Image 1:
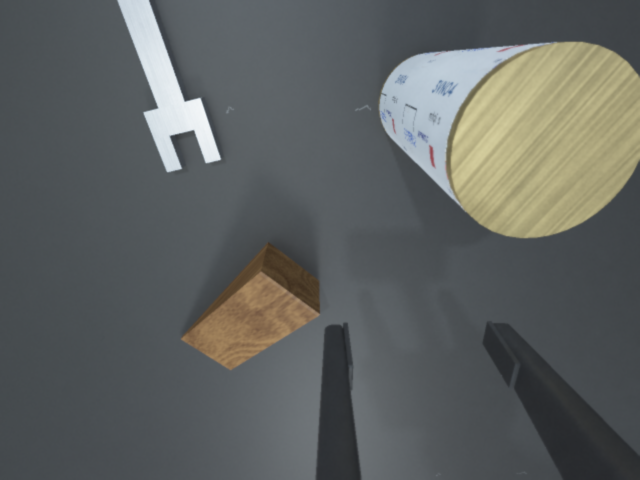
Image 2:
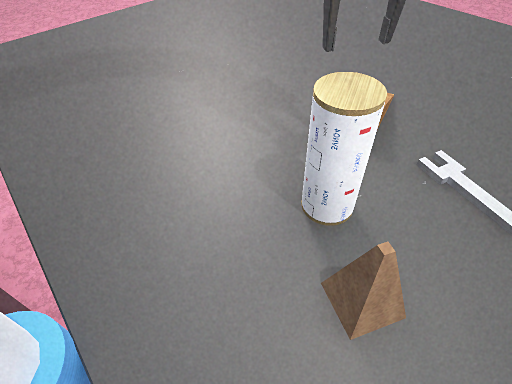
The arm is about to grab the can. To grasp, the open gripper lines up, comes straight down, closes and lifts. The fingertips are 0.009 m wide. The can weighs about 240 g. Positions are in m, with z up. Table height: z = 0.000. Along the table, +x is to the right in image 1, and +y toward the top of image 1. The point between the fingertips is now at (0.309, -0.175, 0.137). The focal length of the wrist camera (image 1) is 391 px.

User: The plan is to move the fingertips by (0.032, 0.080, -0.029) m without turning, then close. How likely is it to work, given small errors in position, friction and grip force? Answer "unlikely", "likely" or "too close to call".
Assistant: unlikely

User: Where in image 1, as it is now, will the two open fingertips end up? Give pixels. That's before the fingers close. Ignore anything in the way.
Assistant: (451, 64) and (595, 63)

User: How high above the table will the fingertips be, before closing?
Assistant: 0.109 m

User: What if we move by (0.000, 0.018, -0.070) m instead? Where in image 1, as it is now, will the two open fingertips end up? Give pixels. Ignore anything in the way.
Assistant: (337, 208) and (432, 208)

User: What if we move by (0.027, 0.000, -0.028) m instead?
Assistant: (409, 287) and (523, 286)

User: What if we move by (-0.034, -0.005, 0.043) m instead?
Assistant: (213, 471) and (407, 468)

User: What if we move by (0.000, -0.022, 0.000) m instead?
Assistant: (345, 384) and (473, 382)
